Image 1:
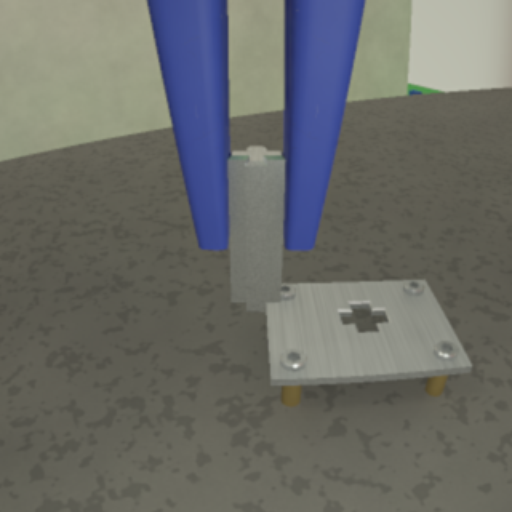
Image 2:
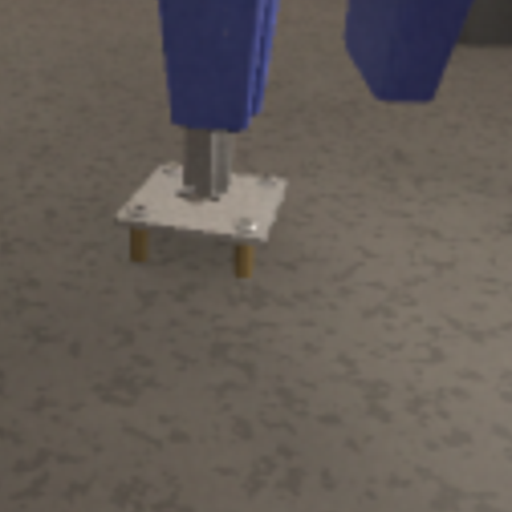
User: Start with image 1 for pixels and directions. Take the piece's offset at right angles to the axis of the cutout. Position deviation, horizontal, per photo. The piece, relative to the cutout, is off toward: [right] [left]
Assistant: Left
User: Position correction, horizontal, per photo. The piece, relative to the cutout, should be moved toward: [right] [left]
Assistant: Right
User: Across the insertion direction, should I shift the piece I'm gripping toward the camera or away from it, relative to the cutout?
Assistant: I should shift it away from the camera.
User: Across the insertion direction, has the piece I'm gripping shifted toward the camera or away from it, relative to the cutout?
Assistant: It has shifted toward the camera.
